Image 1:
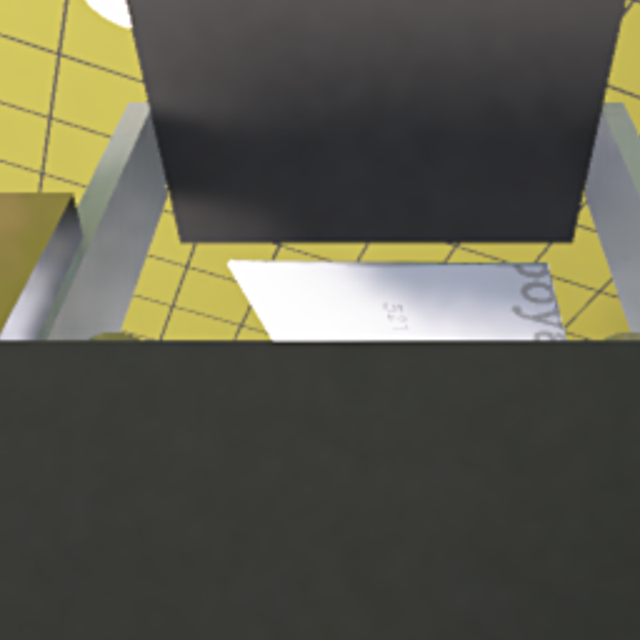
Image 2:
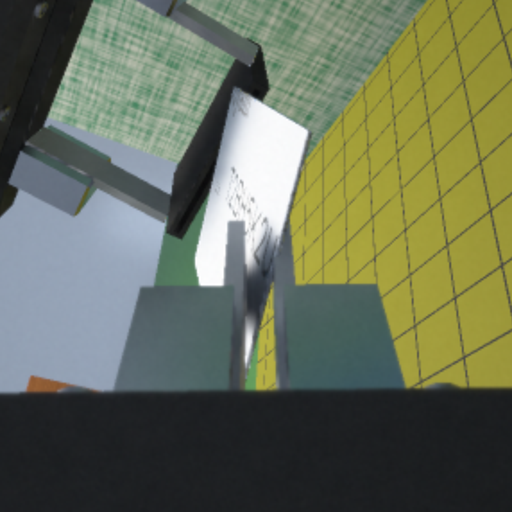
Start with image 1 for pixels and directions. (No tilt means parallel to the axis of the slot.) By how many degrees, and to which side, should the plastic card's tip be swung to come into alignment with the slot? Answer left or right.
15.9 degrees, right

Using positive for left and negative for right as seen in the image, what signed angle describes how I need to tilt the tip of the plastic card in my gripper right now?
-15.9°

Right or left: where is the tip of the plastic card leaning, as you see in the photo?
left
